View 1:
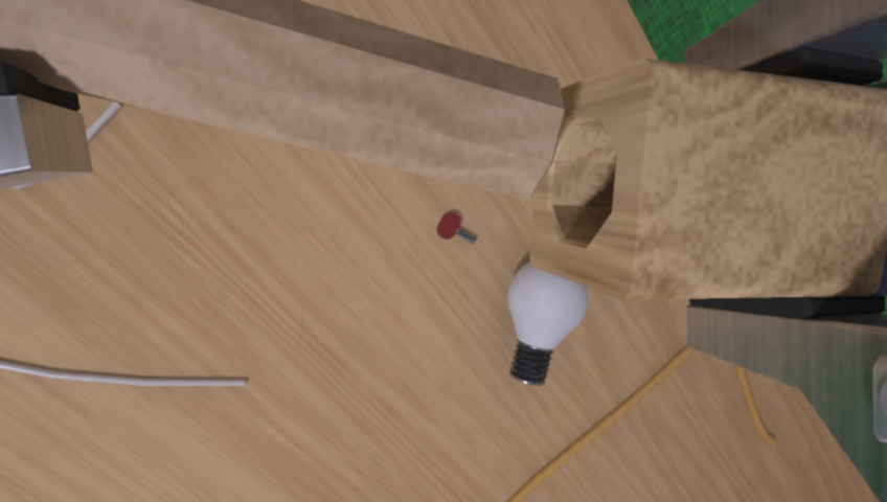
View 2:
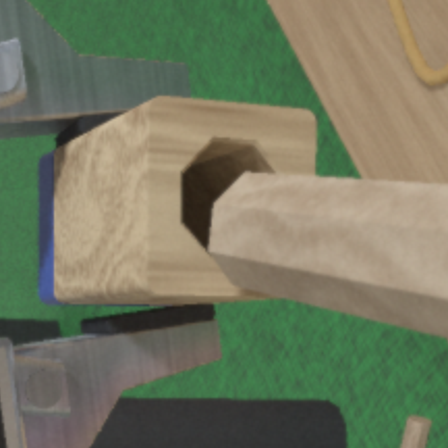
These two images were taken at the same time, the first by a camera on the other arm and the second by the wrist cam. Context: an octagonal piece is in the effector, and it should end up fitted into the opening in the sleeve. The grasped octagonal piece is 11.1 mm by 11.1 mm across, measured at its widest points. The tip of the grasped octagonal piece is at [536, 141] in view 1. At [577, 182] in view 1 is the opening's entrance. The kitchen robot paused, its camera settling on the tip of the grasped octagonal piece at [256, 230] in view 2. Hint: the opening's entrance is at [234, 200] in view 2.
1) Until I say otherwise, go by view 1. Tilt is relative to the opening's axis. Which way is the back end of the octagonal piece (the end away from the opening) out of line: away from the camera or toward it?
Away from the camera
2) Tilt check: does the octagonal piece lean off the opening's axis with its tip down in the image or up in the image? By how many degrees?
down, 10°
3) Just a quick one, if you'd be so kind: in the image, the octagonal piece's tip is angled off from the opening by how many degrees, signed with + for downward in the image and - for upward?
+10°
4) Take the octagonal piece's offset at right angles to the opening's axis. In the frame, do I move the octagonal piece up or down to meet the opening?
down
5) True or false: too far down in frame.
False
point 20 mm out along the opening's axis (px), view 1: [377, 172]
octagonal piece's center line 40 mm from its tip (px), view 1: [68, 16]
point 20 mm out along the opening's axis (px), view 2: [352, 170]
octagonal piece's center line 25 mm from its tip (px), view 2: [436, 257]
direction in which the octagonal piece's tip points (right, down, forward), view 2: [-0.40, -0.26, 0.88]
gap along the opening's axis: 4.9 mm
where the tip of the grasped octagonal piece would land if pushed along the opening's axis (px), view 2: [231, 235]
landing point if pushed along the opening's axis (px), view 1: [581, 145]
